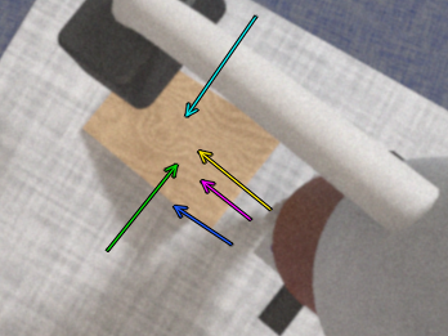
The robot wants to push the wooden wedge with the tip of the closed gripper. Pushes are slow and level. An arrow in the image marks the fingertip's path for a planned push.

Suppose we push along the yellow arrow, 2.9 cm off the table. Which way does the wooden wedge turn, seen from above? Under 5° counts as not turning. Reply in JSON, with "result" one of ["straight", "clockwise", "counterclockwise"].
{"result": "straight"}

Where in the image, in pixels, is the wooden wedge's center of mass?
(190, 146)

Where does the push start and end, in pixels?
From (270, 209) to (199, 151)
